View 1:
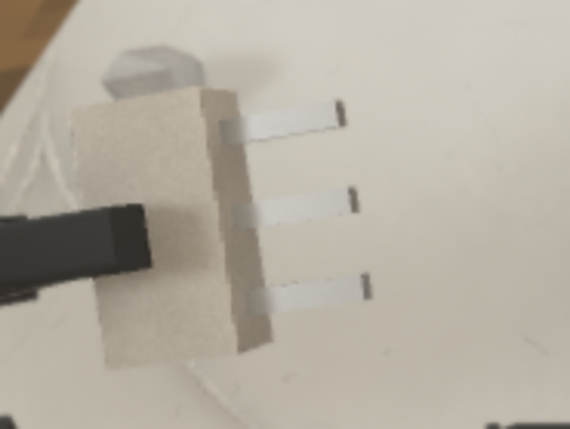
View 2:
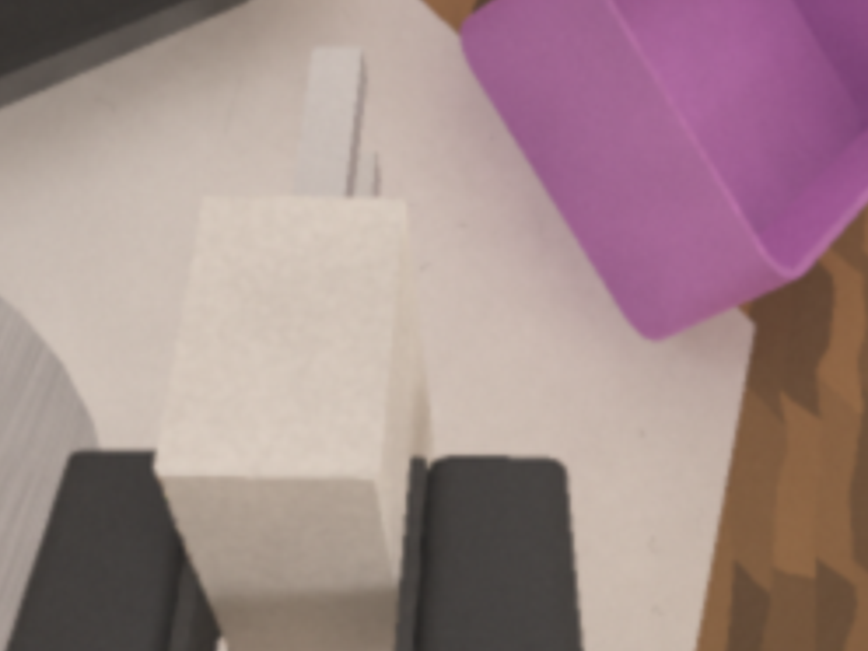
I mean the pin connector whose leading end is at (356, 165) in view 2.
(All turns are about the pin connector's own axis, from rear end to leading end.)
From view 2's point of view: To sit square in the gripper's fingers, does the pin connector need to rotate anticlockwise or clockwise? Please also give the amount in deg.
0 deg
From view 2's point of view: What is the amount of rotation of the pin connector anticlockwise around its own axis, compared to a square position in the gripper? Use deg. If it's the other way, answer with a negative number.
0
